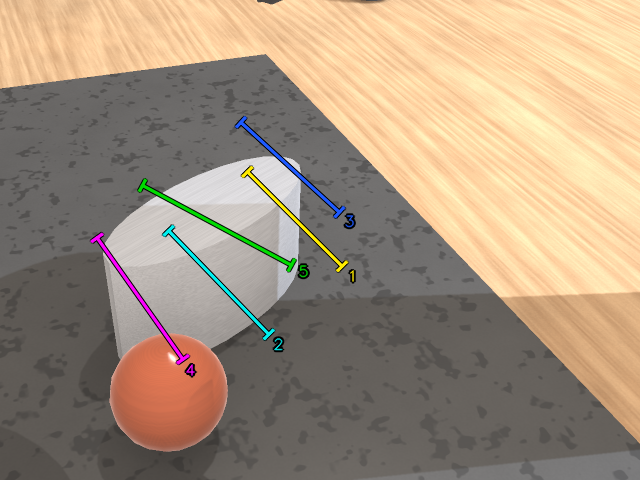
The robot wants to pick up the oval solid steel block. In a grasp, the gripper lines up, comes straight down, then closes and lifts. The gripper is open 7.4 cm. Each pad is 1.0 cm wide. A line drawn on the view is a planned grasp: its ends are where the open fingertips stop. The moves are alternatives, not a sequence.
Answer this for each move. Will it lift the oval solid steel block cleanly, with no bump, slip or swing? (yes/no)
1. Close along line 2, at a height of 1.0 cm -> yes
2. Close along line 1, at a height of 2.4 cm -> no
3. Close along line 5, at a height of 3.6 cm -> yes
